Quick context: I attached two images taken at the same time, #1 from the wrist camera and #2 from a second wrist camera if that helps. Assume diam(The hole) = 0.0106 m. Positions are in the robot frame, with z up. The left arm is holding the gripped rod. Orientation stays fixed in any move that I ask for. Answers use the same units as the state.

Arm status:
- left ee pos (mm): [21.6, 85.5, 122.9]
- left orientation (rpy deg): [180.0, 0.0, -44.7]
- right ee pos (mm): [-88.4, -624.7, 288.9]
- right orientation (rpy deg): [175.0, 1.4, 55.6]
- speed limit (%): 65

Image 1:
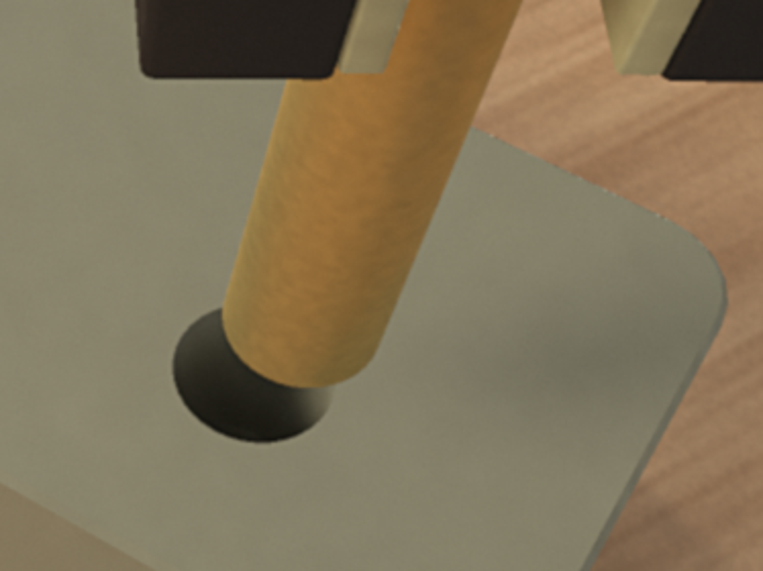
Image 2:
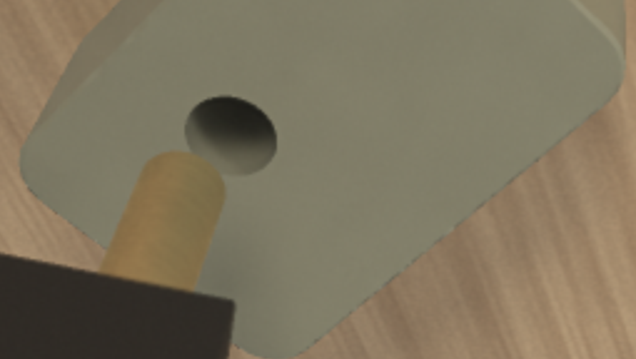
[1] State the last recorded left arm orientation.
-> [180.0, 0.0, -44.7]
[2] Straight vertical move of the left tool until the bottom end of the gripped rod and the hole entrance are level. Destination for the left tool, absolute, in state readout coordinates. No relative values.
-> [21.6, 85.5, 112.1]
